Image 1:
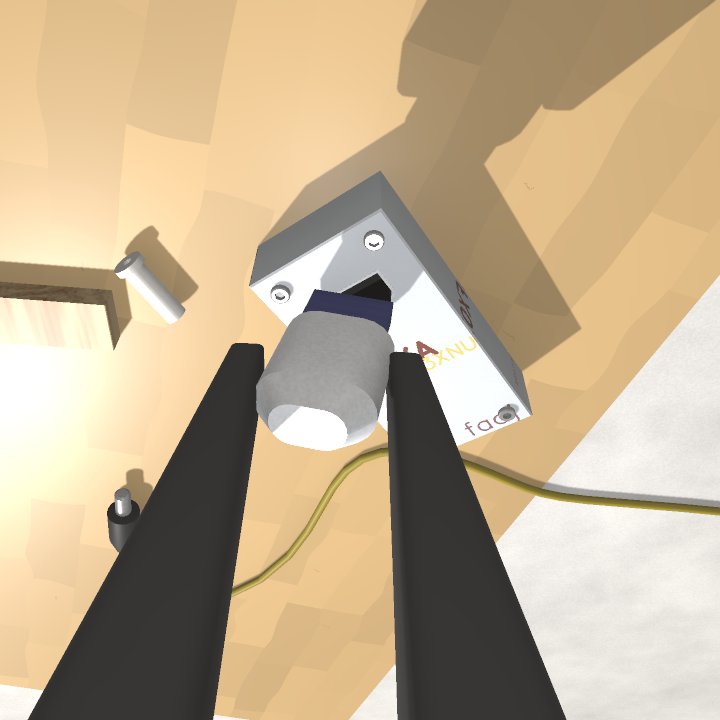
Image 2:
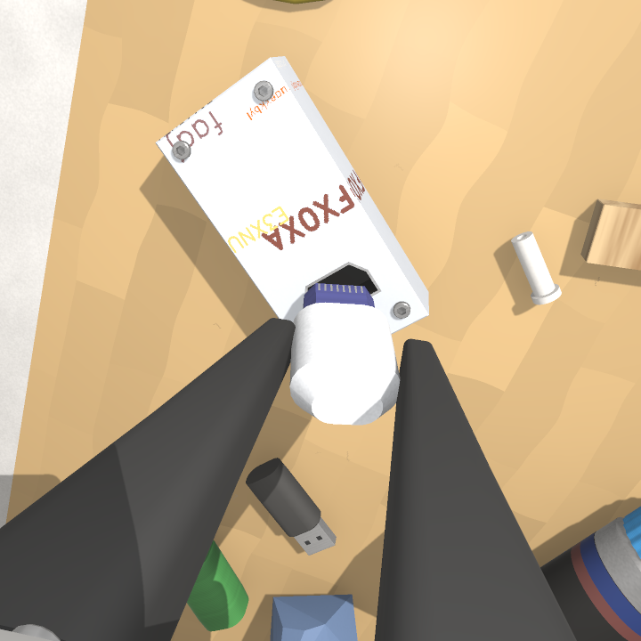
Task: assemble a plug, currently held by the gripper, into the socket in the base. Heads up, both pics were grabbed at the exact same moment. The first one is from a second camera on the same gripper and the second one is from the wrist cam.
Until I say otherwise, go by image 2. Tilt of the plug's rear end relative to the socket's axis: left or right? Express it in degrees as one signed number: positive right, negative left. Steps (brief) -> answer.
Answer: Tip at (338, 299)
30 mm back along its center line: (343, 365)
If it were straight, that would be at (322, 348)
The difference has a component of 25.9 px right
At about 4.32 px/mm, that's 25.9 / 4.32 = 6.0 mm
Its rear end leans asin(6.0 / 30) = 12° that way, so its tip points left
Answer: +12

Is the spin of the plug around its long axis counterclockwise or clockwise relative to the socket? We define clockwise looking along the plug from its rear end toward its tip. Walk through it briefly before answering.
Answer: Across its tip, its midline runs from (303, 297) to (372, 301)
Matched to the socket, that would run from (309, 316) to (368, 282)
So it's rolled about 38° clockwise
Answer: Clockwise

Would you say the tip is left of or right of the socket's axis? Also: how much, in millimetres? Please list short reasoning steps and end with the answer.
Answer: Tip at (338, 299), socket at (338, 291)
Gap along the axis ≈ 3.8 mm
Pushed straight in, it lands at (340, 294)
Its miss has a component of 2.9 px right
Scale that way ≈ 3.57 px/mm
Offset = 2.9 / 3.57 = 0.8 mm
Answer: 0.8 mm right

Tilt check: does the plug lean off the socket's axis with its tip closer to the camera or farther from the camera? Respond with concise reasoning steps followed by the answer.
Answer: Tip at (338, 299)
30 mm back along its center line: (343, 365)
If it were straight, that would be at (322, 348)
The difference has a component of 11.0 px farther from the camera
At about 3.79 px/mm, that's 11.0 / 3.79 = 2.9 mm
Its rear end leans asin(2.9 / 30) = 6° that way, so its tip points closer to the camera
Answer: Closer
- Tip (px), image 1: (352, 312)
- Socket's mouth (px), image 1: (355, 306)
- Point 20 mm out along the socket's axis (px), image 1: (353, 360)
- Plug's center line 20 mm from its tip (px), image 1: (334, 357)
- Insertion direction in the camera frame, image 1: [0.01, -0.67, 0.75]
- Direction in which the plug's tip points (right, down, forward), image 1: [0.18, -0.54, 0.82]
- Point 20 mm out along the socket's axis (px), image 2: (328, 320)
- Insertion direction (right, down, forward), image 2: [0.15, -0.41, 0.90]
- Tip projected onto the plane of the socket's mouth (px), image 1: (352, 303)

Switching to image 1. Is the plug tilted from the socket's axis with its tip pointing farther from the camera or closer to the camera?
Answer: Farther
